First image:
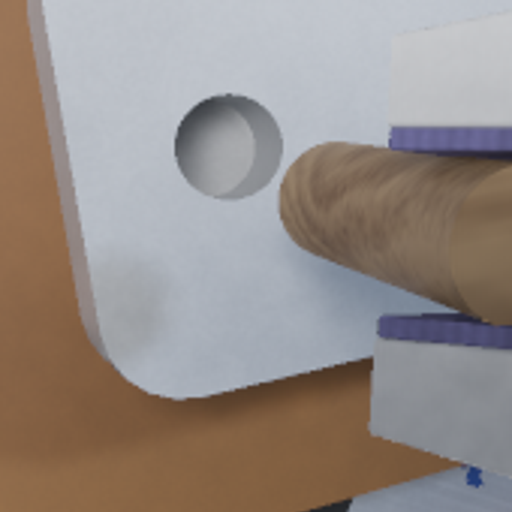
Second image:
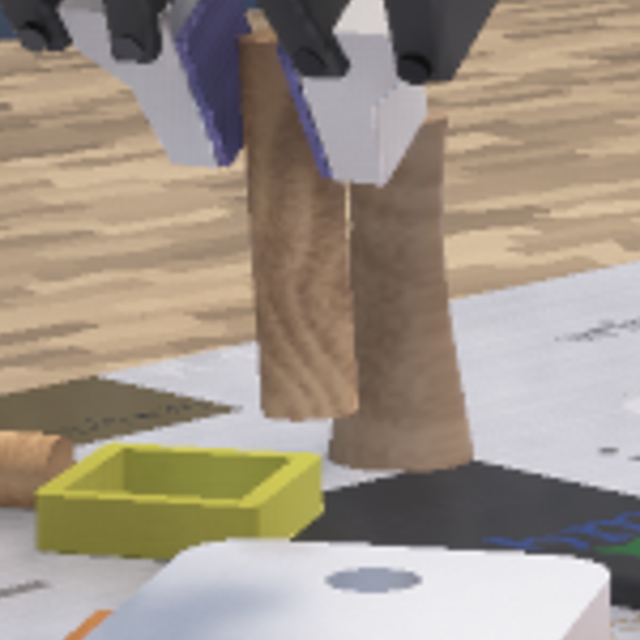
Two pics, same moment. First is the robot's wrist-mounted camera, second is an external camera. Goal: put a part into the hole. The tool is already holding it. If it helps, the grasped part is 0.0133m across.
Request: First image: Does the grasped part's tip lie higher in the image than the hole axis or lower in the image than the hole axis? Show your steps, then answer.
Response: Leading end at (337, 200), hole at (229, 147)
Gap along the axis ≈ 25.3 mm
Pushed straight in, it lands at (280, 195)
Its miss has a component of 48.3 px down in the image
Scale that way ≈ 7.83 px/mm
Offset = 48.3 / 7.83 = 6.2 mm
Final answer: lower
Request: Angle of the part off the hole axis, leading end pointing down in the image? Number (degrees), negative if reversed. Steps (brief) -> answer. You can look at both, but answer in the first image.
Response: Leading end at (337, 200)
30 mm back along its center line: (428, 222)
If it were straight, that would be at (429, 208)
The difference has a component of 14.8 px down in the image
At about 10.69 px/mm, that's 14.8 / 10.69 = 1.4 mm
Its rear end leans asin(1.4 / 30) = 3° that way, so its leading end points up in the image
Final answer: -3
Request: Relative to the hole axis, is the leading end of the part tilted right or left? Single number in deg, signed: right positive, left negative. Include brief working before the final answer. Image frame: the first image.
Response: Leading end at (337, 200)
30 mm back along its center line: (428, 222)
If it were straight, that would be at (429, 208)
The difference has a component of 0.1 px left
At about 10.16 px/mm, that's 0.1 / 10.16 = 0.0 mm
Its rear end leans asin(0.0 / 30) = 0° that way
Final answer: 0
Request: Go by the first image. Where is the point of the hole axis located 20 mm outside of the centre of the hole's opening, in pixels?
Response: (268, 145)
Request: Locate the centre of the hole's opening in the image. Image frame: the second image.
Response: (373, 580)
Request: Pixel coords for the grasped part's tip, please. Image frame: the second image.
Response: (309, 411)
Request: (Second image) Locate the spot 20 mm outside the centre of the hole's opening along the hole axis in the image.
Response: (370, 441)
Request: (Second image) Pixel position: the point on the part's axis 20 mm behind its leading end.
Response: (300, 269)
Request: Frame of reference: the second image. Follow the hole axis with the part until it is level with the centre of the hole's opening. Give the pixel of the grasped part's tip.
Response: (313, 586)
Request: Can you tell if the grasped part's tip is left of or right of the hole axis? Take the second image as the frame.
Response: left
